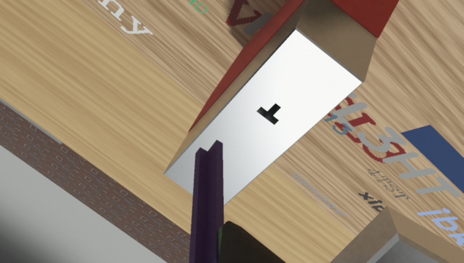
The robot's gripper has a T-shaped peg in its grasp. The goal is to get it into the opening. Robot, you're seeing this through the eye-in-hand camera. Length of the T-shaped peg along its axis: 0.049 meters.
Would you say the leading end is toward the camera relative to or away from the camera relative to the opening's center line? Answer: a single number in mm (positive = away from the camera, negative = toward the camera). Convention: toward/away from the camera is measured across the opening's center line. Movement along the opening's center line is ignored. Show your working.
Leading end at (212,149), opening at (271,111)
Gap along the axis ≈ 28.3 mm
Pushed straight in, it lands at (243,94)
Its miss has a component of 2.5 px toward the camera
Scale that way ≈ 2.42 px/mm
Offset = 2.5 / 2.42 = 1.0 mm
Answer: -1.0

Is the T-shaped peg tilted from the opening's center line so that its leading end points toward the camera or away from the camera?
Away

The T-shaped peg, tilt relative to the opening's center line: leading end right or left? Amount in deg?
Left, 15°

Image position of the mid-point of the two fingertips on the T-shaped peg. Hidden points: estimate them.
(217,243)

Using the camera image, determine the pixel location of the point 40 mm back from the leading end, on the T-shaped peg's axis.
(211,242)

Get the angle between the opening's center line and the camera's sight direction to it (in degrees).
39°

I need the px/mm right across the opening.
3.1

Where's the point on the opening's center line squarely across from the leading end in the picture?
(245,168)

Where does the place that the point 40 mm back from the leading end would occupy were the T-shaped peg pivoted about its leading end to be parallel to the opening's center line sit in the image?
(154,255)
